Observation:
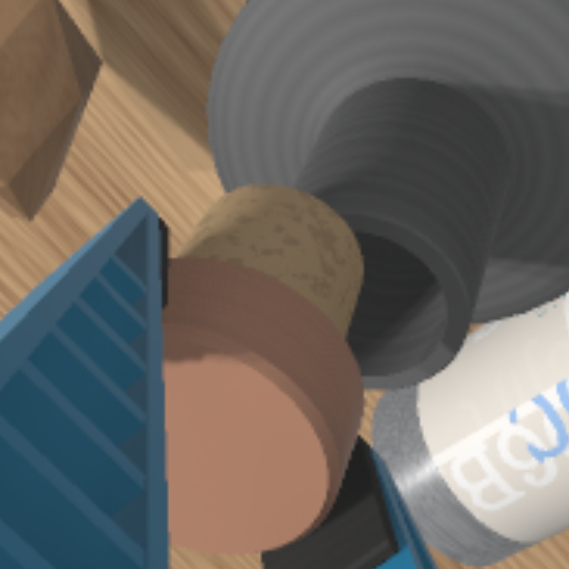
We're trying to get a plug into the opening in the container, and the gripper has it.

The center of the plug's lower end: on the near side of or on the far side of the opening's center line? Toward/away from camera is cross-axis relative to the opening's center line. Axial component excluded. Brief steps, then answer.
Tip at (278, 259), opening at (357, 306)
Gap along the axis ≈ 6.4 mm
Pushed straight in, it lands at (291, 232)
Its miss has a component of 42.7 px to the near side
Scale that way ≈ 5.82 px/mm
Offset = 42.7 / 5.82 = 7.3 mm
=> near side

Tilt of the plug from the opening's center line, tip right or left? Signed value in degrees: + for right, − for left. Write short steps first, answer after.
Tip at (278, 259)
30 mm back along its center line: (206, 407)
If it were straight, that would be at (206, 407)
The difference has a component of 0.0 px right
At about 8.73 px/mm, that's 0.0 / 8.73 = 0.0 mm
Its back end leans asin(0.0 / 30) = 0° that way
=> 0

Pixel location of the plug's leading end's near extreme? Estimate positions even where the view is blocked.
(304, 192)

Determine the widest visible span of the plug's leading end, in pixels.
172 px

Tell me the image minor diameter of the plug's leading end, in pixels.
136 px

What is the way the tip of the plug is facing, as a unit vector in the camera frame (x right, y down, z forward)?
[0.33, -0.65, 0.69]

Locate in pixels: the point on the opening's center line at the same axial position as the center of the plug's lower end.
(346, 334)
